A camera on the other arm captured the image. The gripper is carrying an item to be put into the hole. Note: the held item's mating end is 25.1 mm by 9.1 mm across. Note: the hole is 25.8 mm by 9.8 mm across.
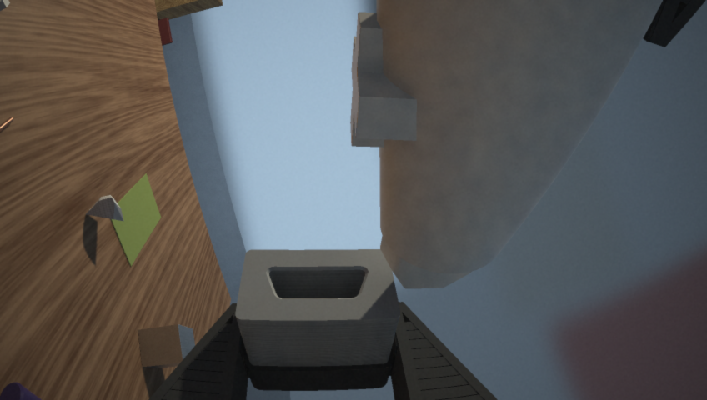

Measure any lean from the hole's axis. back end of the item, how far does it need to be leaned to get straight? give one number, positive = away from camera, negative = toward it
+10°
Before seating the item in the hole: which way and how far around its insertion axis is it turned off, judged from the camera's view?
clockwise 2°
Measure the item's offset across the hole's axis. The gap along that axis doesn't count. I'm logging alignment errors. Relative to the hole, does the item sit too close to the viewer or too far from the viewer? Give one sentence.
It sits too far from the viewer.
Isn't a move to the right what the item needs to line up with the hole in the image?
No
